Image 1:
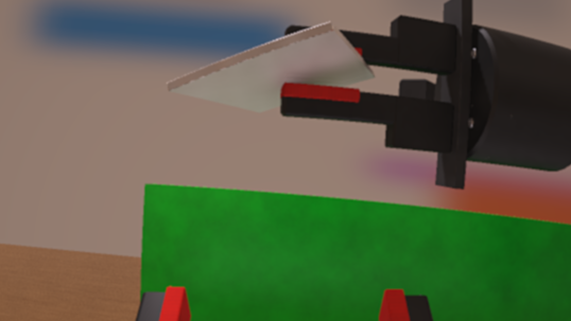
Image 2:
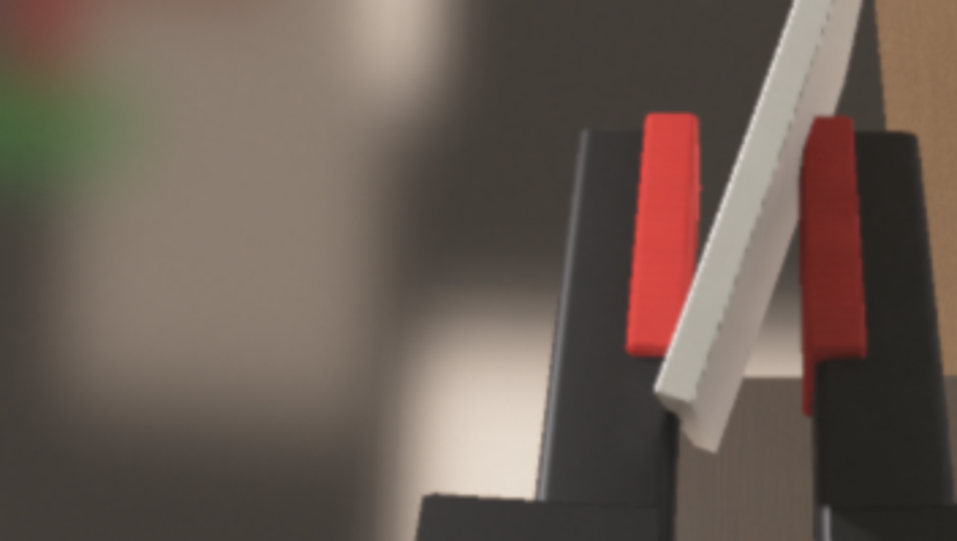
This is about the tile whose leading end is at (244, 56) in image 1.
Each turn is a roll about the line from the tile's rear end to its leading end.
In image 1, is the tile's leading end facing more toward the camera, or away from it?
toward

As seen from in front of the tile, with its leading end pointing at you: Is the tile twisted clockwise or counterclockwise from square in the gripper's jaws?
counterclockwise

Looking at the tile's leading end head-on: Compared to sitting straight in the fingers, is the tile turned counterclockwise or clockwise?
counterclockwise

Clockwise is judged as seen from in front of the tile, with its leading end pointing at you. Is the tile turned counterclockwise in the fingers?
yes

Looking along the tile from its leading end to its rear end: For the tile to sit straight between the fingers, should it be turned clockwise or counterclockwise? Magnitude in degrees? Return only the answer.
18.4 deg clockwise
